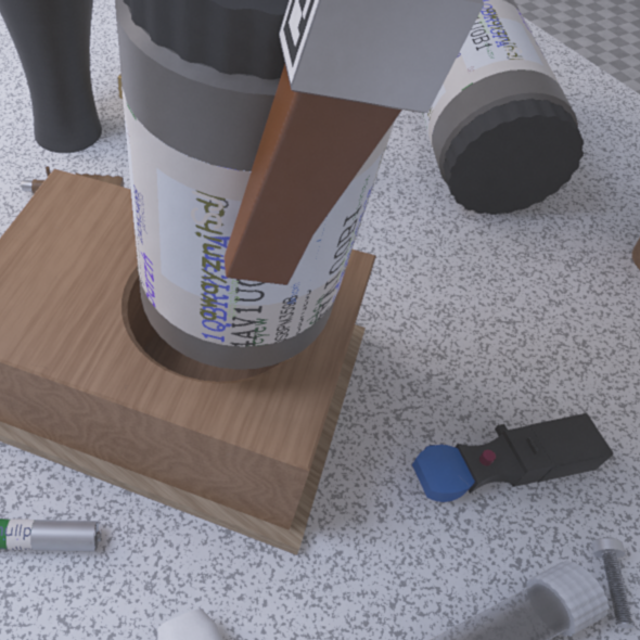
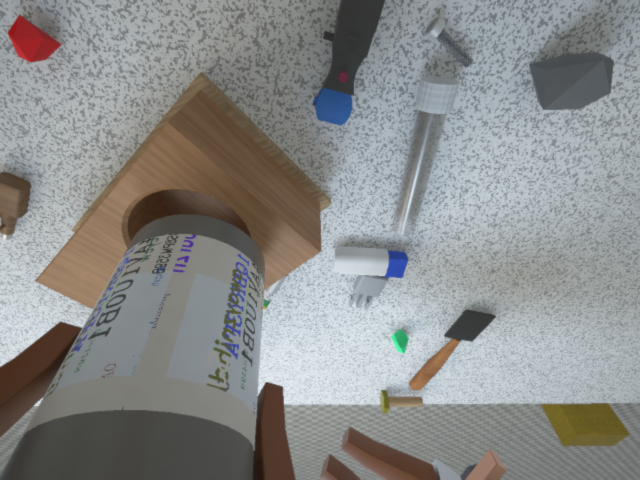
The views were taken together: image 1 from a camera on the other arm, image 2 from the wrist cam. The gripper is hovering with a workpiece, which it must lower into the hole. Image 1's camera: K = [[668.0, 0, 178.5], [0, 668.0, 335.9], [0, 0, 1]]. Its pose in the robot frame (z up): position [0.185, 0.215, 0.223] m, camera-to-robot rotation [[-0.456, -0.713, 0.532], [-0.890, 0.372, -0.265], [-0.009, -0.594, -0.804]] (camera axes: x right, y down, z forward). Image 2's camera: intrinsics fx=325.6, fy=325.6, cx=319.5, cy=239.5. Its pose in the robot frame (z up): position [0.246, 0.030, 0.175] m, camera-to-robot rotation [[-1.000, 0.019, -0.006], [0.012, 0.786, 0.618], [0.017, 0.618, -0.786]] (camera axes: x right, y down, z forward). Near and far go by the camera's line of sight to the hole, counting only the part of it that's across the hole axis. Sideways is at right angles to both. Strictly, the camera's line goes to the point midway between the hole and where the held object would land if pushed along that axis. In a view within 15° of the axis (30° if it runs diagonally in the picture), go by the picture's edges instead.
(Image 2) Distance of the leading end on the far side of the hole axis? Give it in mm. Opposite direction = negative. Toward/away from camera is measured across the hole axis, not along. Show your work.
Image 2: leading end at (200, 264), hole at (190, 244)
Image 1: leading end at (236, 289), hole at (217, 302)
Let g be the gap along the axis, d the offset away from image 2's camera, and s the offset to the right in image 2
s ≈ 8.1 mm
In image 2 it looks 7.0 mm out along the axis: 0.68 g + 0.73 d - 0.02 s = 7.0
In image 1 it looks 5.9 mm across the axis (right is positive): -1.0 d + 0.03 s = 5.9
Solving: g = 16.6 mm, d = -5.7 mm
Answer: -5.7

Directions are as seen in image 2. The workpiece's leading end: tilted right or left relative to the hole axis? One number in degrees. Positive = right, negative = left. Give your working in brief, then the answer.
Leading end at (200, 264)
50 mm back along its center line: (173, 359)
If it were straight, that would be at (163, 357)
The difference has a component of 10.4 px right
At about 2.88 px/mm, that's 10.4 / 2.88 = 3.6 mm
Its back end leans asin(3.6 / 50) = 4° that way, so its leading end points left
Answer: -4

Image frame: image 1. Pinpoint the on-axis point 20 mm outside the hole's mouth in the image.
(219, 263)

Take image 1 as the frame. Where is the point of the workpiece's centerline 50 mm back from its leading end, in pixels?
(249, 176)

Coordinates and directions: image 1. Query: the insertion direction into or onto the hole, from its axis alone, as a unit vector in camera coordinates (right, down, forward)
[0.01, 0.59, 0.80]

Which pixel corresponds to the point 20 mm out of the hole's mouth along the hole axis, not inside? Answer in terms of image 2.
(178, 270)

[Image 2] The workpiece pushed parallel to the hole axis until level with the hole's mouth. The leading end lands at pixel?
(209, 242)

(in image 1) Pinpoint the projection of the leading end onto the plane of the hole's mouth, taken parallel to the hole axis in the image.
(233, 320)

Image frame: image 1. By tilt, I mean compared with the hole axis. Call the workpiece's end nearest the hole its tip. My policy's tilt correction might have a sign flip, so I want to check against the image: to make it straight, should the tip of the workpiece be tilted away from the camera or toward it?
The tip should be tilted toward the camera.

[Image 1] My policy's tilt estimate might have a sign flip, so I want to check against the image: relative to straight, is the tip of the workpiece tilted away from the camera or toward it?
The tip is tilted away from the camera.
